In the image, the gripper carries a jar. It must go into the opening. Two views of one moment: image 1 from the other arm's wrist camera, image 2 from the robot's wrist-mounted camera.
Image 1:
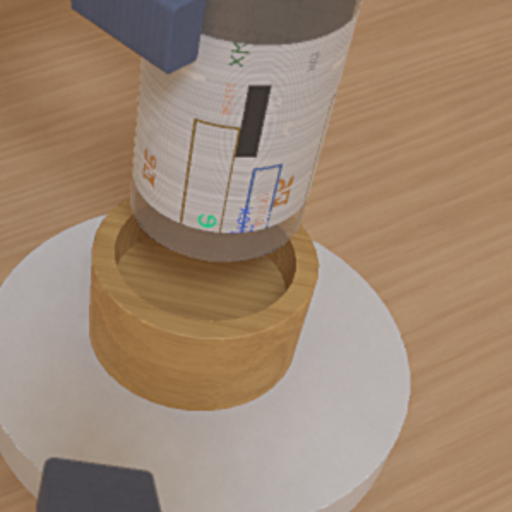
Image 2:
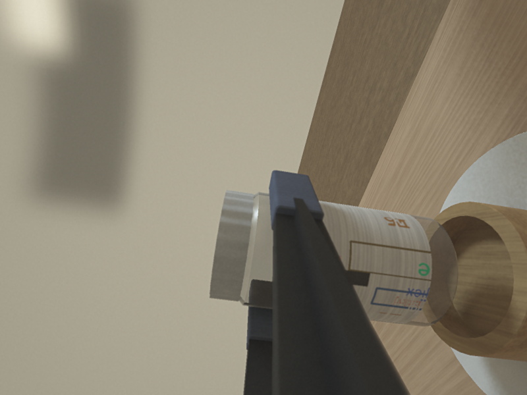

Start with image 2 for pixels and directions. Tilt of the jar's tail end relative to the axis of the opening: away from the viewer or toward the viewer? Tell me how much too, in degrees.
0°

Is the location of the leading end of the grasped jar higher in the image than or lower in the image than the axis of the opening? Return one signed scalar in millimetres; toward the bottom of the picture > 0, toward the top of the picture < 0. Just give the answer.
0.5

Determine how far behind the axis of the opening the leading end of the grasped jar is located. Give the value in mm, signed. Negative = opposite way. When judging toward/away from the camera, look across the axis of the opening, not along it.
0.5

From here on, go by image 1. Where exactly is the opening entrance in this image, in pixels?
[204, 253]

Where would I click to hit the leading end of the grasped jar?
[215, 206]

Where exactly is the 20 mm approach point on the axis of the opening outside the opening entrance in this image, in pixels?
[213, 203]

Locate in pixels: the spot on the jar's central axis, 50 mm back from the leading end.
[242, 52]

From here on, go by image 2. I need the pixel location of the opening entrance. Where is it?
[459, 273]

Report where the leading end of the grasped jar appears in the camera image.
[422, 269]

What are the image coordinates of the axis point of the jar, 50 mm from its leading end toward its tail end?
[319, 256]

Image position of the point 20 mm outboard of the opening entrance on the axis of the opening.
[419, 268]

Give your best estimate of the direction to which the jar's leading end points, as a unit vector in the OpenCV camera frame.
[0.99, 0.15, 0.08]

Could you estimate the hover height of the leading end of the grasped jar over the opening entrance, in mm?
18.5 mm

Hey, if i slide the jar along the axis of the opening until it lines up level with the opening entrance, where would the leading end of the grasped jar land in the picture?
[458, 274]

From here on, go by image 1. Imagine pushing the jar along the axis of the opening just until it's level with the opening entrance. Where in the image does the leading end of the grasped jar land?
[206, 253]
